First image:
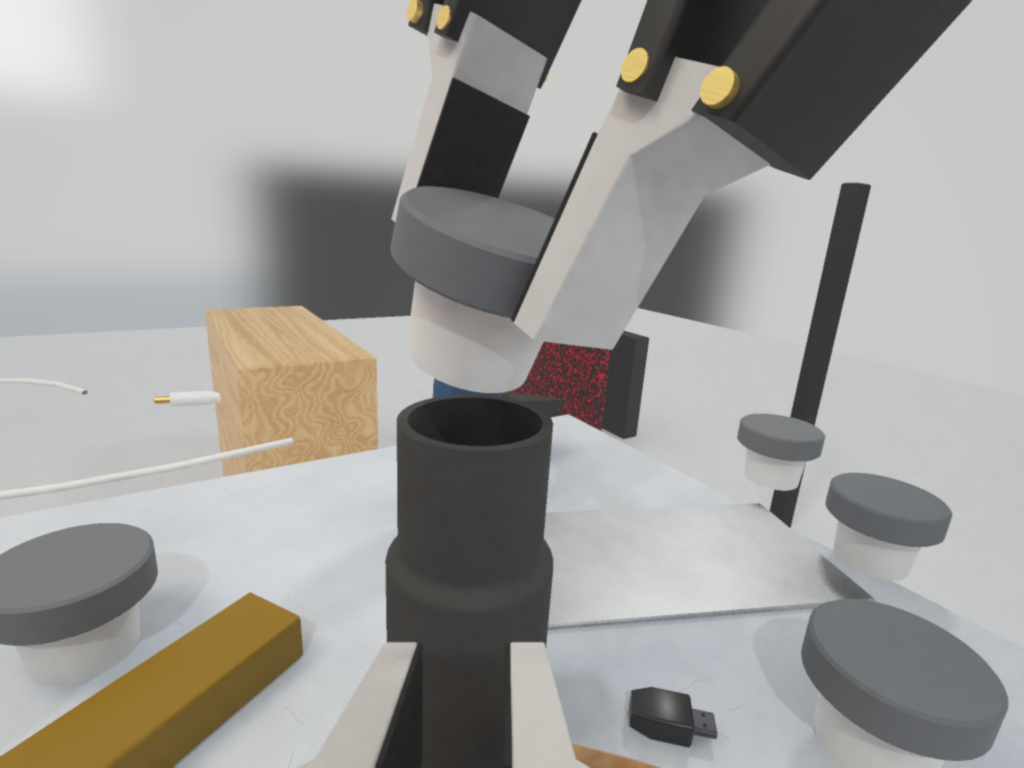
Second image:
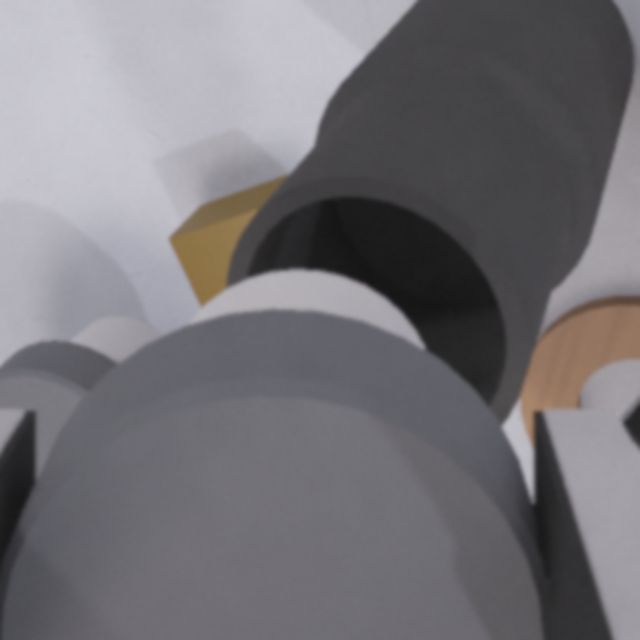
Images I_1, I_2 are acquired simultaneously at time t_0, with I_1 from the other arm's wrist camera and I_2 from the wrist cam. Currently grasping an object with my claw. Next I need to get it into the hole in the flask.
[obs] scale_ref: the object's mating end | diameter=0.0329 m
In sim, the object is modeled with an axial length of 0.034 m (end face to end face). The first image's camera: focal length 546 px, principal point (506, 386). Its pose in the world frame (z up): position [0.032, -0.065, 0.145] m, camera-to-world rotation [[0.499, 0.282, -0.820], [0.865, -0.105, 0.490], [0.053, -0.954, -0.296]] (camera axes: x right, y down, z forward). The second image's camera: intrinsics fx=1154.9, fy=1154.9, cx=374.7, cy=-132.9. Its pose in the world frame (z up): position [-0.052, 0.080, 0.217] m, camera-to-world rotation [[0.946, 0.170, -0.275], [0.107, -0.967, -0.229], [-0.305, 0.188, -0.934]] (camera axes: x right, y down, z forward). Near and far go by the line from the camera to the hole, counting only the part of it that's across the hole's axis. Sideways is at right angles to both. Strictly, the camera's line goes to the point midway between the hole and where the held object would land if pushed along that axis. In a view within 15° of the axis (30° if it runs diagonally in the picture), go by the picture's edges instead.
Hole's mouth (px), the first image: (475, 419)
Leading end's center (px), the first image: (468, 358)
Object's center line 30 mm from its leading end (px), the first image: (501, 241)
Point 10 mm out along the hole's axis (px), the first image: (477, 380)
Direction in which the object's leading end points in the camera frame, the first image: [-0.28, 0.83, 0.48]
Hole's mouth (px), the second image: (370, 325)
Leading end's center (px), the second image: (299, 398)
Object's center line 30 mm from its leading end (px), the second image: (277, 606)
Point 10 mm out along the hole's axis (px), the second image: (343, 374)
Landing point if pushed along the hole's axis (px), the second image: (343, 324)
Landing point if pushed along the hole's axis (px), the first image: (466, 415)
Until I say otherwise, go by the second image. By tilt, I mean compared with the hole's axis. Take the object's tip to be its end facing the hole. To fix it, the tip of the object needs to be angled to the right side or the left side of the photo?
It needs to be angled to the right side.
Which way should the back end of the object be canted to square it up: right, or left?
It should be canted left.
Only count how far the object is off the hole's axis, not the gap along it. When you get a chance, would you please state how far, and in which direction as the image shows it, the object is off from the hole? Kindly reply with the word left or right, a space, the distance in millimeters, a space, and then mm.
left 3 mm
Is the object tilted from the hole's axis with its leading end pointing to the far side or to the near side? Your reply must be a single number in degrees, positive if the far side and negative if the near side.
11
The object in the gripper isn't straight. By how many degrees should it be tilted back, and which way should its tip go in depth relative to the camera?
11°, tip toward the camera
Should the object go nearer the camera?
Yes
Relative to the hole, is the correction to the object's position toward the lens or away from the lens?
Toward the lens
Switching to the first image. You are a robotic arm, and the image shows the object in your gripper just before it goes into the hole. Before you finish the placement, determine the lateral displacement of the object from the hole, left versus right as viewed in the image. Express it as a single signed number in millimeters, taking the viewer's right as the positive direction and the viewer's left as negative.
-2 mm
